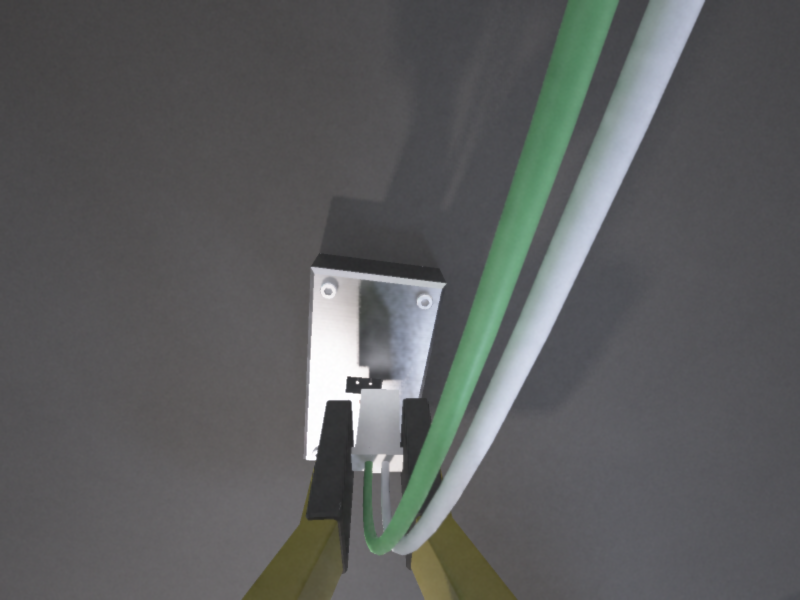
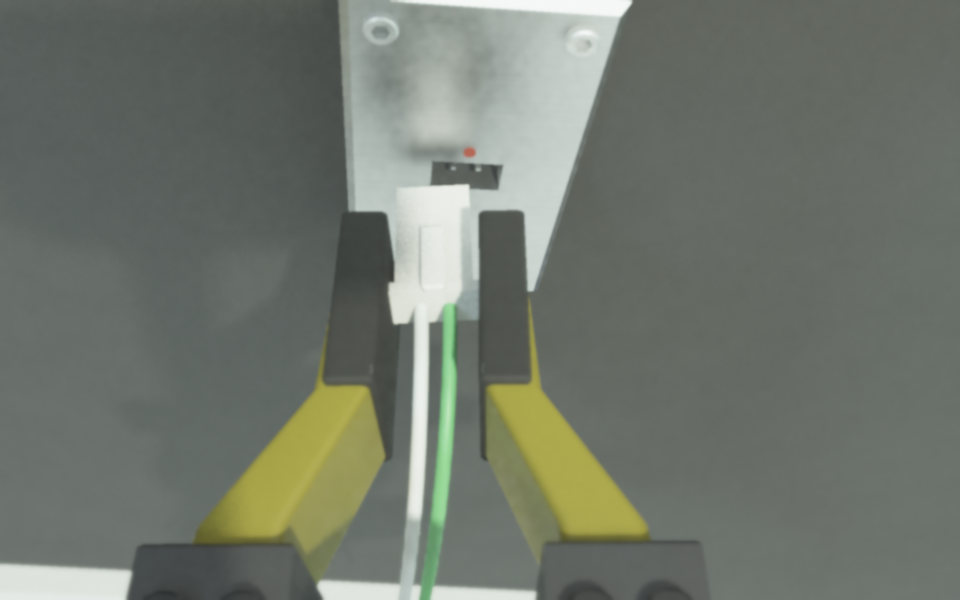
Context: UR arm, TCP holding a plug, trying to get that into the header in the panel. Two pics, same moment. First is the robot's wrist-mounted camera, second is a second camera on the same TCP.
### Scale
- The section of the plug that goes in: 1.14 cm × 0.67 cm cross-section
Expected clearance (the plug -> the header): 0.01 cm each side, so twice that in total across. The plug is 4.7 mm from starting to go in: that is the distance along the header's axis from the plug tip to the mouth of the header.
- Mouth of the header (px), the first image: (363, 386)
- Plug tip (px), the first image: (380, 396)
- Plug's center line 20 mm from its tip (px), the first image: (377, 456)
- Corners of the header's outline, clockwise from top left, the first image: (346, 375), (383, 379), (380, 396), (344, 393)
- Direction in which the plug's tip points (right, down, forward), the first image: [-0.01, -0.53, 0.85]
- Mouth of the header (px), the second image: (466, 176)
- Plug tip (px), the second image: (433, 200)
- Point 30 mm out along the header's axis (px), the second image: (469, 337)
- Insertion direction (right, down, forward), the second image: [-0.02, -0.87, 0.49]
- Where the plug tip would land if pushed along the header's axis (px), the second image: (433, 177)
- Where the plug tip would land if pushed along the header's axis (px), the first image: (380, 386)

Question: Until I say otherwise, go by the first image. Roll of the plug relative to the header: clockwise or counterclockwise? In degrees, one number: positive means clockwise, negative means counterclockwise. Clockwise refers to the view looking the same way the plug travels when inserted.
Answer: -6.7

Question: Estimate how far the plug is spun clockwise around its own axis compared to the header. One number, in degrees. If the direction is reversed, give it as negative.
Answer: -6.7

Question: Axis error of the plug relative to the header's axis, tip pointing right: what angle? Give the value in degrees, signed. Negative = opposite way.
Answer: 1.0

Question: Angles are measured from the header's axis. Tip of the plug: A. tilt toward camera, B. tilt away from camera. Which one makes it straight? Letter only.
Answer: B

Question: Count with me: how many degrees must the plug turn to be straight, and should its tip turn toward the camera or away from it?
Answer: 7.6 degrees, away from the camera.

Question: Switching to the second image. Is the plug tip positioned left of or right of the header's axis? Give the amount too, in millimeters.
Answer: Left, 5 mm

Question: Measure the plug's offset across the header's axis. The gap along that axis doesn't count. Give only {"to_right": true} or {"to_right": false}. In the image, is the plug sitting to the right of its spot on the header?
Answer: {"to_right": false}
